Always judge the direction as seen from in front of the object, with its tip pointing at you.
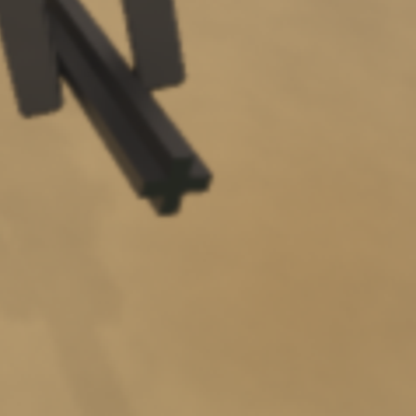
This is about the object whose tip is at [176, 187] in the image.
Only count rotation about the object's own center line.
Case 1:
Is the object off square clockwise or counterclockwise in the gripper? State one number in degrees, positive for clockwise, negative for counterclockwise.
20
